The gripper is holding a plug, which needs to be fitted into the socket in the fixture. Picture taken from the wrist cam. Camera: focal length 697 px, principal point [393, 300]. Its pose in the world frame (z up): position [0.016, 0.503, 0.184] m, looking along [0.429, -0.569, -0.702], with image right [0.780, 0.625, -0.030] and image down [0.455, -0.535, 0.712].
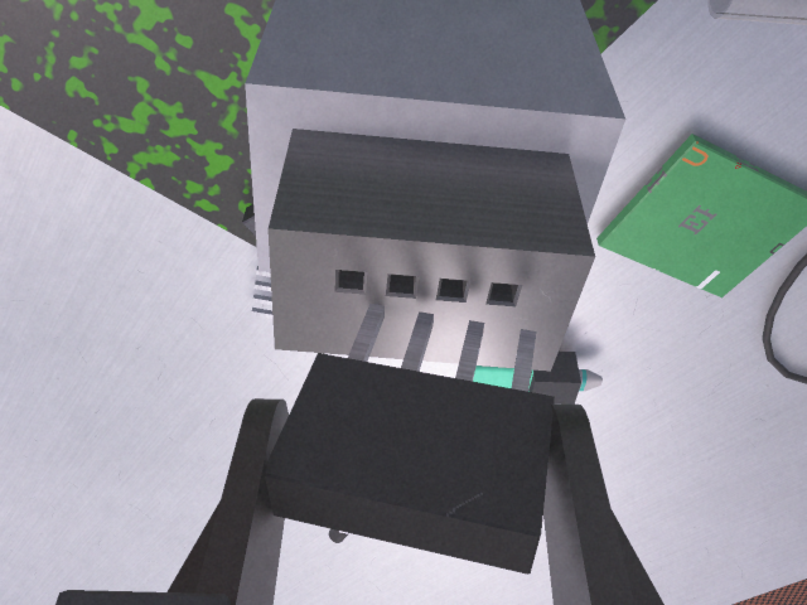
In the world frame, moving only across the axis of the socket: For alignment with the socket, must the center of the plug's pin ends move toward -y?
no
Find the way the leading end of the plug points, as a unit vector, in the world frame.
[0.21, 0.07, -0.97]
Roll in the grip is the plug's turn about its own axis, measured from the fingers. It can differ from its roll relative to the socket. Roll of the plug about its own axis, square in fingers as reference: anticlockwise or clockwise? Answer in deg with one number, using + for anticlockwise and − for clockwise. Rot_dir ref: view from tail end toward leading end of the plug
-1
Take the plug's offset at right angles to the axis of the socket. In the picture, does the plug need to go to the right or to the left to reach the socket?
It needs to go to the left.
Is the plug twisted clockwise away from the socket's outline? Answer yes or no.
No
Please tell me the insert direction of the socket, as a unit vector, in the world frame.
[0.00, 0.00, -1.00]
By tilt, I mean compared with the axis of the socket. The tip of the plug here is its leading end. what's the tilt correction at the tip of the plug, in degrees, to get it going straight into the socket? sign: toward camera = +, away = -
+5°
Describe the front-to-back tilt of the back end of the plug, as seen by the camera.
Leaning toward the camera
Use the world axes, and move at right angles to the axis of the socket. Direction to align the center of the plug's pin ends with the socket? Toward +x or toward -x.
-x
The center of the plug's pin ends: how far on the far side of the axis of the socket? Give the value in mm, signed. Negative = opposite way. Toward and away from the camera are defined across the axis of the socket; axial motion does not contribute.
4.7
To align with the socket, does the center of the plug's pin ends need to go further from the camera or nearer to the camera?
nearer
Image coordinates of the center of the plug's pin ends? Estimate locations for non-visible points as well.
[451, 322]
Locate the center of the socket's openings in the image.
[427, 288]
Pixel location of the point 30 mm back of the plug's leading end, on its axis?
[408, 479]
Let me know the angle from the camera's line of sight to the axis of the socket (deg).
44°
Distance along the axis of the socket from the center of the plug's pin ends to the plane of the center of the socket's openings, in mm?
3.0 mm
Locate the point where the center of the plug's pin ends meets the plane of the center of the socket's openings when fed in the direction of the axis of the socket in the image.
[450, 308]
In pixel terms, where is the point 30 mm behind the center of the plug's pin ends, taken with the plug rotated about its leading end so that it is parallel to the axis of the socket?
[457, 495]
